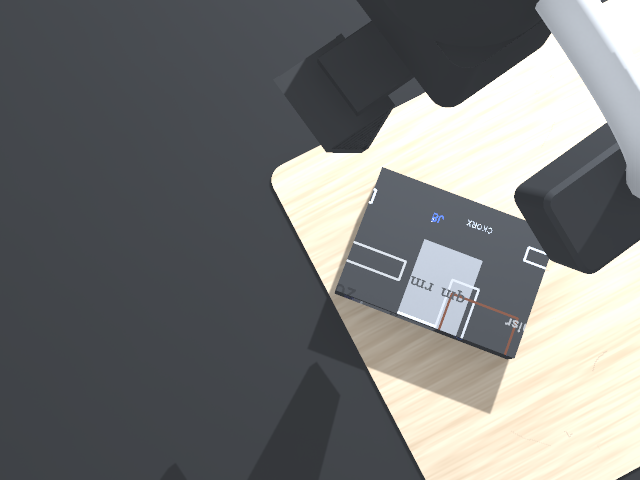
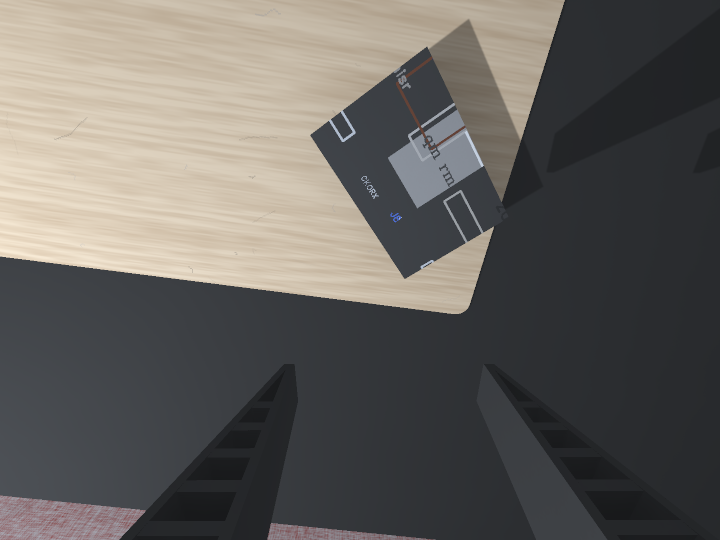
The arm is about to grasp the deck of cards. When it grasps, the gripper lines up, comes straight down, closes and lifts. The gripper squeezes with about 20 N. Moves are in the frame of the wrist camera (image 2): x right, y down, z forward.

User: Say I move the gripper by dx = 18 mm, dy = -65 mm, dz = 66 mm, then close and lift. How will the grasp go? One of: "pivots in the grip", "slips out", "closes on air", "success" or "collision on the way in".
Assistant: collision on the way in
